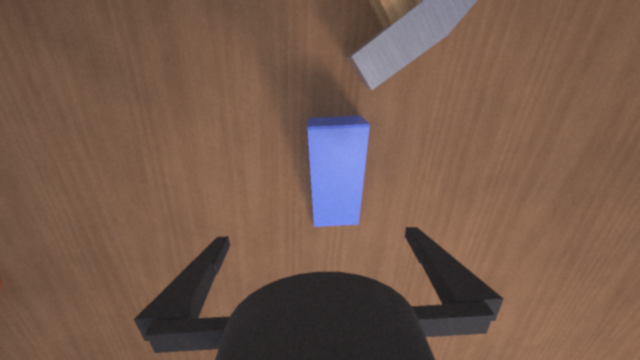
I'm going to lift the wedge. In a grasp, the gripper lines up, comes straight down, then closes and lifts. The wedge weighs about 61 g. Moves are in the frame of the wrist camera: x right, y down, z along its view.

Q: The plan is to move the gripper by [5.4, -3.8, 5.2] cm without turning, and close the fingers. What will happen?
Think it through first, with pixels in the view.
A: Open fingertips: [318, 178] and [448, 172]
Their height above the table: 0.8 cm
Way in: a finger hits the wedge at [317, 180].
Answer: A finger hits the wedge on the way in.

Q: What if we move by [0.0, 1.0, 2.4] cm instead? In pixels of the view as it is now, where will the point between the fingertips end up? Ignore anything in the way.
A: [318, 242]

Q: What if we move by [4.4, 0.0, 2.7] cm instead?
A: [379, 227]

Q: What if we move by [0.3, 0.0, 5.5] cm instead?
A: [321, 221]

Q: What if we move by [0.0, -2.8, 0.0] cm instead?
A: [317, 190]
